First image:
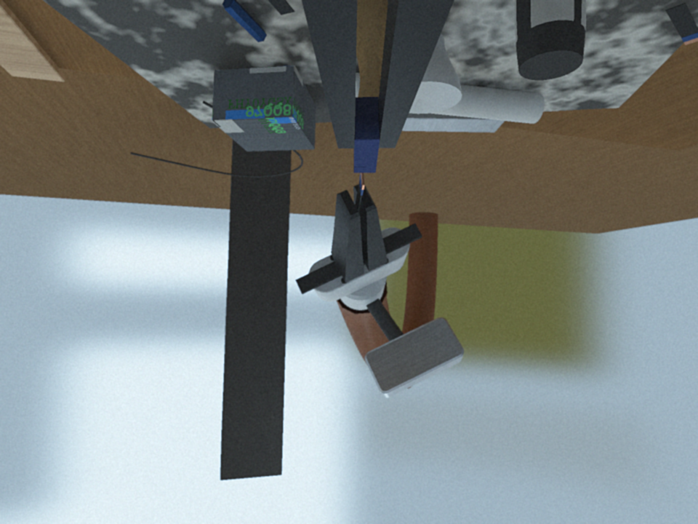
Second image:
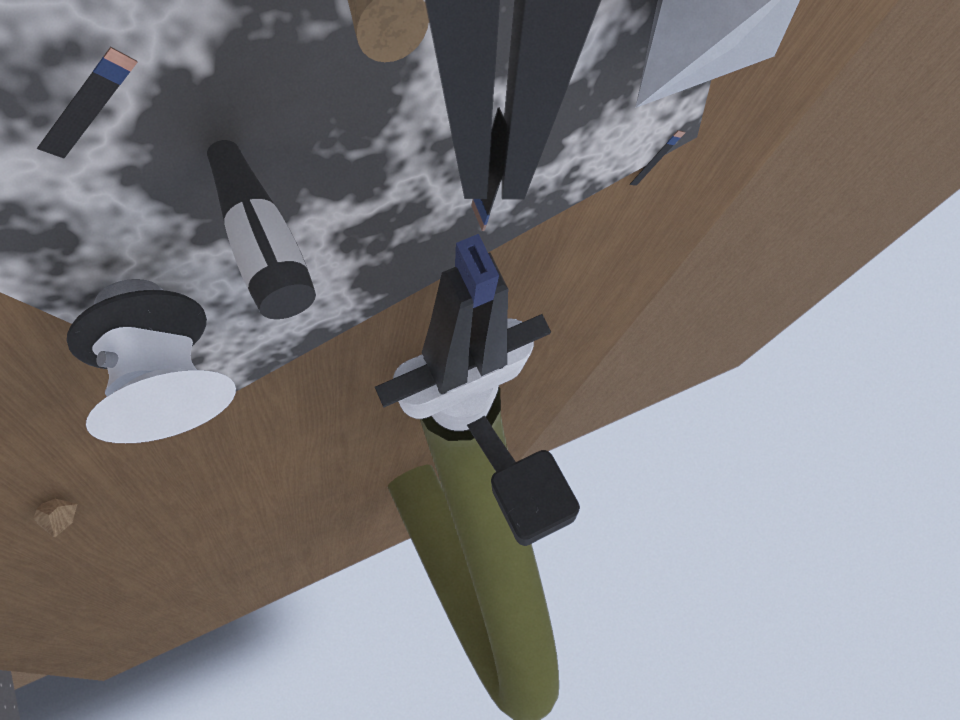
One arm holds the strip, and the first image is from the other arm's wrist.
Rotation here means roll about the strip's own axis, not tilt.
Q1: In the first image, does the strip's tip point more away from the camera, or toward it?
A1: Toward
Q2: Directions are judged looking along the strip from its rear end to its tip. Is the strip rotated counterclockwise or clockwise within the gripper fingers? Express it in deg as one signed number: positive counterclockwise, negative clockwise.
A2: 22
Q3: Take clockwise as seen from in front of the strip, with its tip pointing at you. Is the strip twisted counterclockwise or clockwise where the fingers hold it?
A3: Clockwise
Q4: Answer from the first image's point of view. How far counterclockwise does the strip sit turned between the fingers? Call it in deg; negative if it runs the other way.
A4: -22
